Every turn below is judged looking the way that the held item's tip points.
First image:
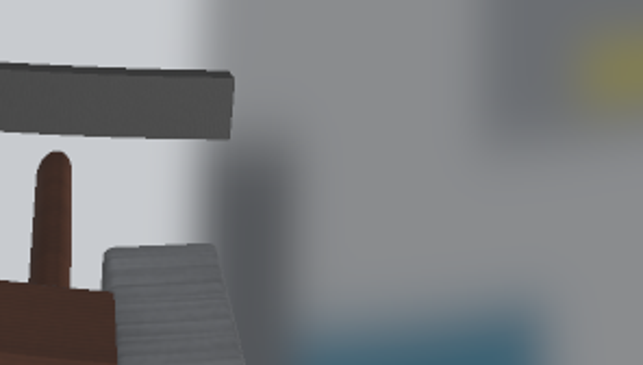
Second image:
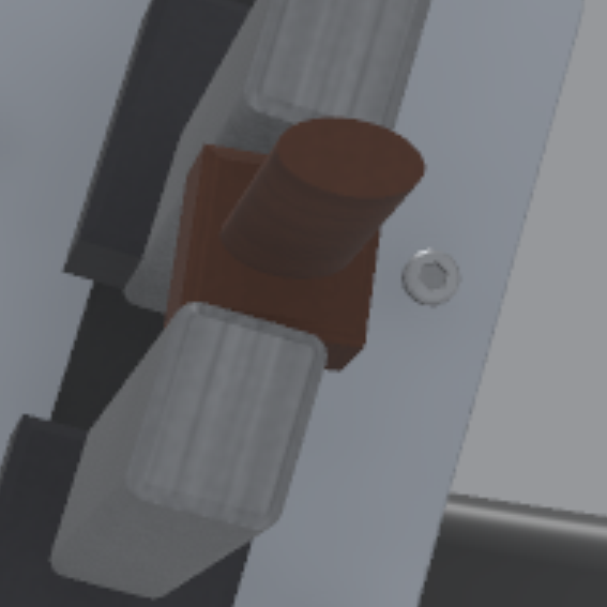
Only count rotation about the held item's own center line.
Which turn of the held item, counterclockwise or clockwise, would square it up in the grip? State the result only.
Counterclockwise
